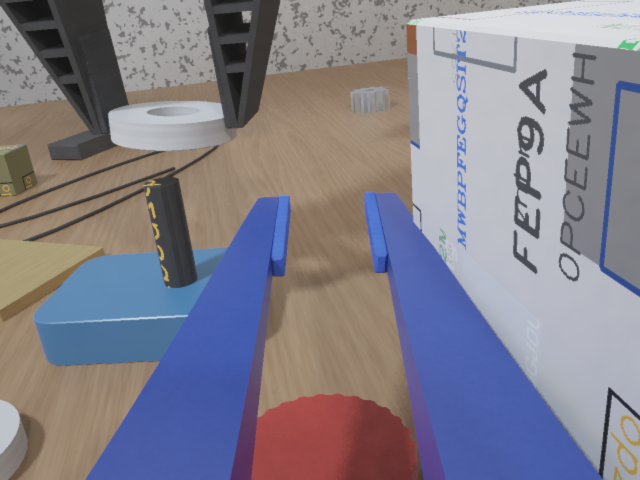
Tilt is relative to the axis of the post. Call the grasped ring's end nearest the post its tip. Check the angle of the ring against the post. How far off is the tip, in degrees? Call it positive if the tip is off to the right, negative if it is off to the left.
-5.9°

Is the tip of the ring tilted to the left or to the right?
The tip is tilted to the left.

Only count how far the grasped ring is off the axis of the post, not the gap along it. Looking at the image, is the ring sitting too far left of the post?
No
